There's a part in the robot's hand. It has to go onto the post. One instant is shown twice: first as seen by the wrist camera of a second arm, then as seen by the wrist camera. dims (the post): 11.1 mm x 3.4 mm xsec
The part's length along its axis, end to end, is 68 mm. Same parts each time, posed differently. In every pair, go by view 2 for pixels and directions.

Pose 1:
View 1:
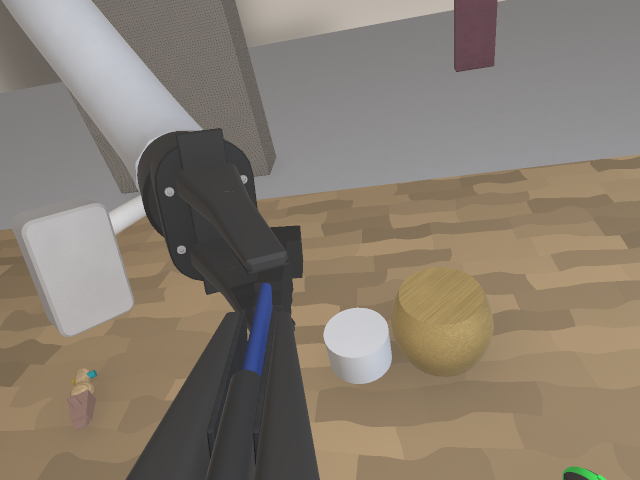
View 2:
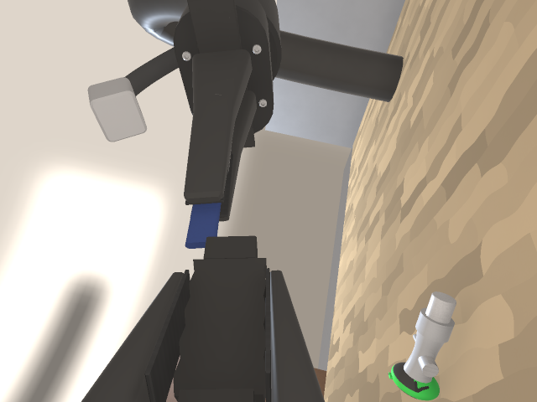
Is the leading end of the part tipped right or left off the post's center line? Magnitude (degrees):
0 degrees
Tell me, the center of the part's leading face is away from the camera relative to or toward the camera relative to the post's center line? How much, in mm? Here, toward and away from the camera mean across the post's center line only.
2.4 mm toward
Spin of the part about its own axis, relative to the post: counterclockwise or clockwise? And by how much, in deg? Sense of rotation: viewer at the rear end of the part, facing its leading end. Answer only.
4 degrees clockwise
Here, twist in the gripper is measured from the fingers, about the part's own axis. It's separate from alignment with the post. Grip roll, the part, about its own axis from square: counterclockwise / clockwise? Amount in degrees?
0 degrees
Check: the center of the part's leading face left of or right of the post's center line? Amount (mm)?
11.1 mm right
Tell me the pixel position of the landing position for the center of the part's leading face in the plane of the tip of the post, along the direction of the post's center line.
(232, 244)

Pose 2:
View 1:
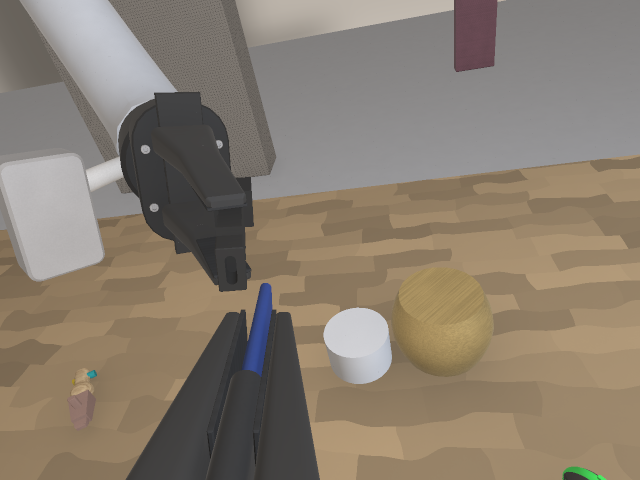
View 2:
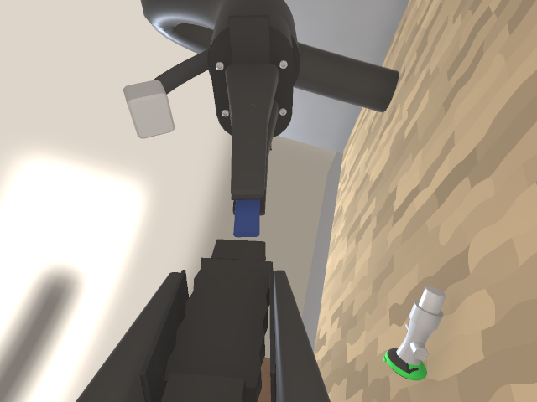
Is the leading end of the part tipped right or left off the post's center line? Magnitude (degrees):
6 degrees right
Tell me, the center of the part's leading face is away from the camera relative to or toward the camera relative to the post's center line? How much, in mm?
13.7 mm toward
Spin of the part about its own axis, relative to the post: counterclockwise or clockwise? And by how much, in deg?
0 degrees
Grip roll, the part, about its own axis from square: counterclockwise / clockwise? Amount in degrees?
0 degrees
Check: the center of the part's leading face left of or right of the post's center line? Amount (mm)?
1.6 mm left
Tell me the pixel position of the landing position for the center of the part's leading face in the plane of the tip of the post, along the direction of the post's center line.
(243, 212)

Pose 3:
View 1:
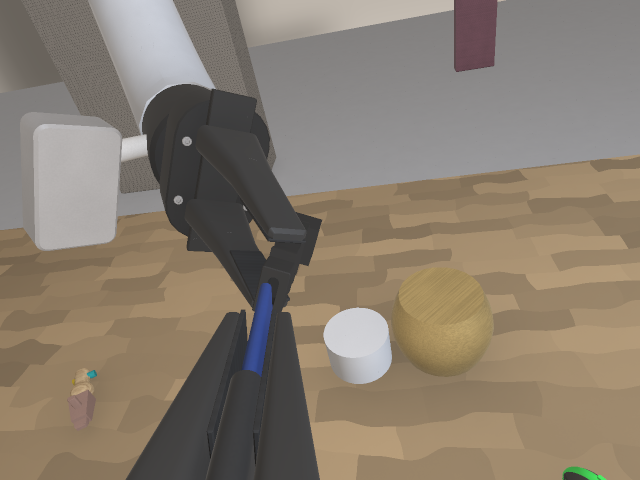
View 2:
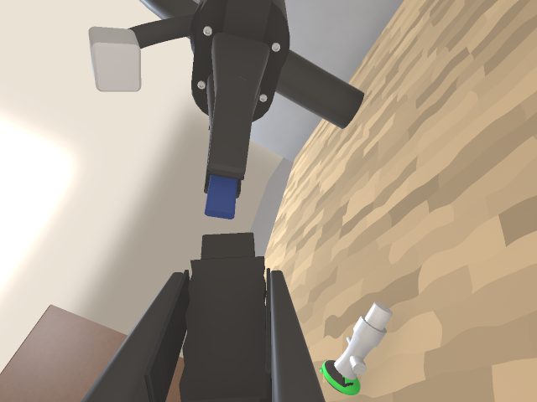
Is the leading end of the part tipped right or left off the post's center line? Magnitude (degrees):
3 degrees left
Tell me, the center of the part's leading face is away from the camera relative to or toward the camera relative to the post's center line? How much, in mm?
0.5 mm away
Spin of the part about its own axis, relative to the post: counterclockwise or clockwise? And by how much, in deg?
14 degrees counterclockwise
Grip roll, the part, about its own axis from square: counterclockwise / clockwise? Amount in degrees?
0 degrees
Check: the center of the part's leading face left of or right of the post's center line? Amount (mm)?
4.4 mm right
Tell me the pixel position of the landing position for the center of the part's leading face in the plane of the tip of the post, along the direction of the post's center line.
(231, 216)
